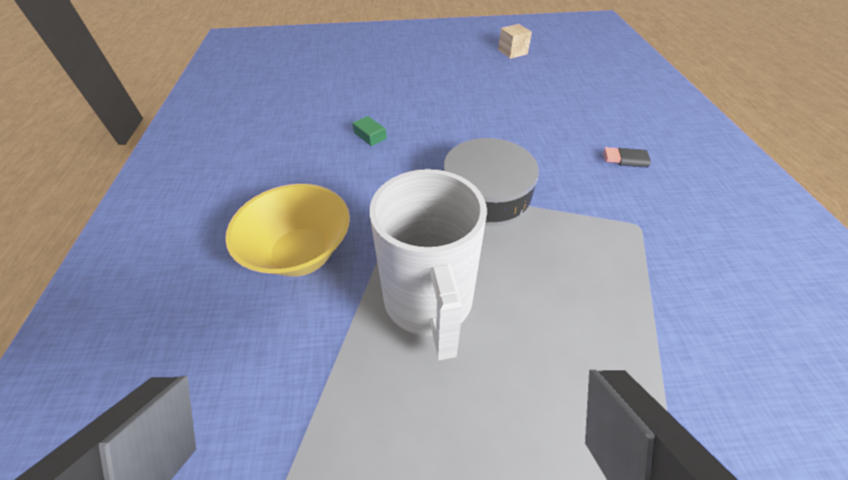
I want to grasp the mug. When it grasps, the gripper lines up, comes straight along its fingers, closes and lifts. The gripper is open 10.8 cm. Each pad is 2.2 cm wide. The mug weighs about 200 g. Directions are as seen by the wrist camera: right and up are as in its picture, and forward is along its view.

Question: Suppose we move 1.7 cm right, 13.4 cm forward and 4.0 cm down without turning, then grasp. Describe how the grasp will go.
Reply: The fingers miss it, and close on air.

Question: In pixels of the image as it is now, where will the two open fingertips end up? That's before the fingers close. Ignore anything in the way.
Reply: (349, 381) and (524, 379)
